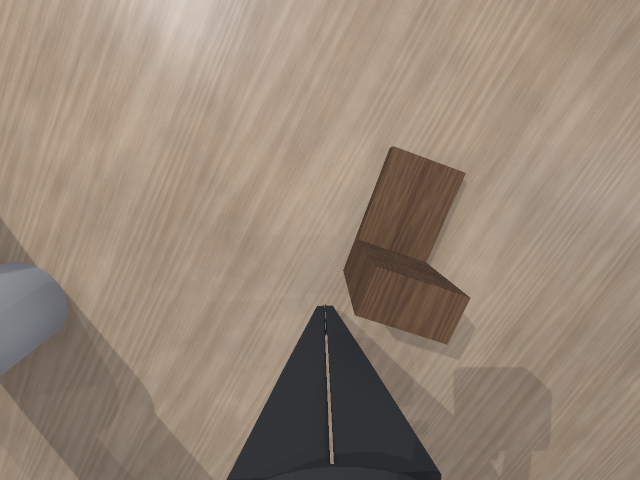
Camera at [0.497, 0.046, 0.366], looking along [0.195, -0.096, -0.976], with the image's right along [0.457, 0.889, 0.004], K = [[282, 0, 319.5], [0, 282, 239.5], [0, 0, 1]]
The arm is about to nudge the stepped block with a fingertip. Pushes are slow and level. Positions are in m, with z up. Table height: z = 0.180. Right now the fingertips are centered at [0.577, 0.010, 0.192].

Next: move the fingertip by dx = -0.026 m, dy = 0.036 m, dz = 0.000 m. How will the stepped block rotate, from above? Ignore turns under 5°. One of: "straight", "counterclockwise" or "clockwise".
clockwise
